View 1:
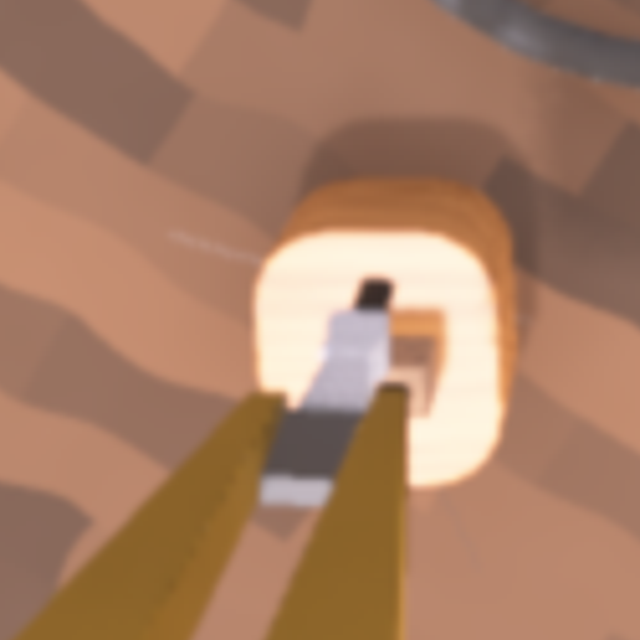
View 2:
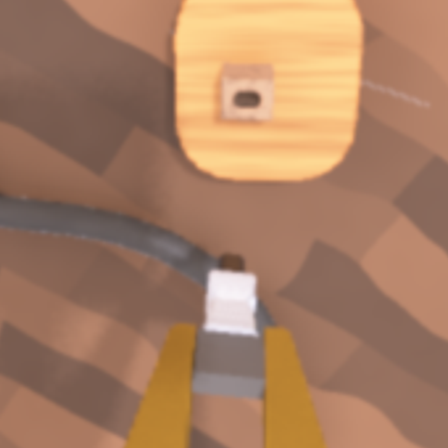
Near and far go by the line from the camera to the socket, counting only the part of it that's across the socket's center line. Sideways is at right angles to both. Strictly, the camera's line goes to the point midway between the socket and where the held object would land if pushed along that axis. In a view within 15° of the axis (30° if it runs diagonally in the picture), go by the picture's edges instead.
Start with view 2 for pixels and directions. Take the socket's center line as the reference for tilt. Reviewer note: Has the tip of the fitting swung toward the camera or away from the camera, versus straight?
The tip has swung 4.9° away from the camera.

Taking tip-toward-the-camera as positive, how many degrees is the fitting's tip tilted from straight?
-4.9 degrees

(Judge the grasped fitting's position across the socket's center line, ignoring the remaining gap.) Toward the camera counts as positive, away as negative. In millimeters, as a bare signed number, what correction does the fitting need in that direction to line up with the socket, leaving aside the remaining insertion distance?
20.0

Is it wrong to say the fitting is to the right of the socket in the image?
Yes

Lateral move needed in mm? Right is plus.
2.0 mm
